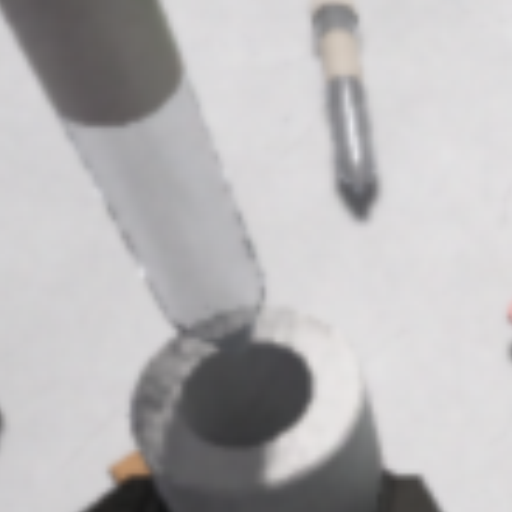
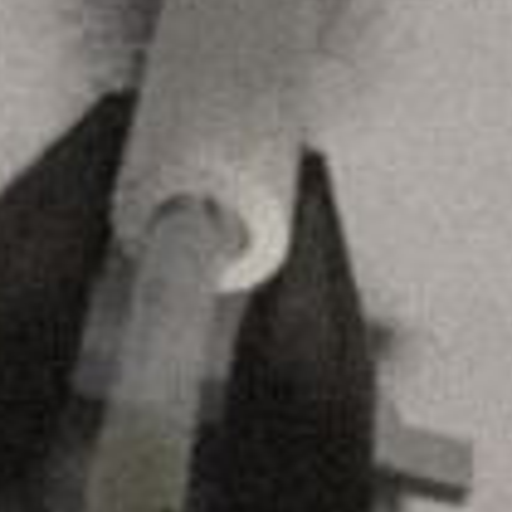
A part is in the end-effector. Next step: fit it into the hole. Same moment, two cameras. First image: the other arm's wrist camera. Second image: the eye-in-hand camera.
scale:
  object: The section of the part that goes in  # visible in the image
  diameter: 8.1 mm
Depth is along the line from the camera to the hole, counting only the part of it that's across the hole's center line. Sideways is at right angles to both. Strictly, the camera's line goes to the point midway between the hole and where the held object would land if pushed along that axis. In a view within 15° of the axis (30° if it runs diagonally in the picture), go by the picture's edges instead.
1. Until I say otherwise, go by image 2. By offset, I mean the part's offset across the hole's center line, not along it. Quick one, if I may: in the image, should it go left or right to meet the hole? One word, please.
right
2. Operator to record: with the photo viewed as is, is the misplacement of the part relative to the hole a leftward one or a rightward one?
Leftward
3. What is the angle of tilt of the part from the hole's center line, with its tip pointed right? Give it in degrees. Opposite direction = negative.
0
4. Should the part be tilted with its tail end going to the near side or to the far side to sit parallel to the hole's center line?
Near side
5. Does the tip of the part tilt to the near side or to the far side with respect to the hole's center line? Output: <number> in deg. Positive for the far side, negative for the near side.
-7
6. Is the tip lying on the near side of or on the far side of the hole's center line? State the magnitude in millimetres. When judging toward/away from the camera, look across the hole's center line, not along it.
5 mm to the near side
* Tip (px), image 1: (237,344)
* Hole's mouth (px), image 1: (247,392)
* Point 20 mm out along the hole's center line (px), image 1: (179,209)
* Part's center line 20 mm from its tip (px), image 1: (163,182)
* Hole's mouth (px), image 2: (200,232)
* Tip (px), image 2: (194,198)
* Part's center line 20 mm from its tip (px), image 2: (163,358)
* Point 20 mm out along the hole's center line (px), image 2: (174,375)
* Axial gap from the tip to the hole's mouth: 0 mm
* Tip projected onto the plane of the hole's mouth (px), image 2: (194,197)
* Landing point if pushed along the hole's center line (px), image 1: (237,346)
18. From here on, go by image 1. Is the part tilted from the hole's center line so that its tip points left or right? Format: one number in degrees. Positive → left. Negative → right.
-3
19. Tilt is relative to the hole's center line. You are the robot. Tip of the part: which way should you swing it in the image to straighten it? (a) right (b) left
b
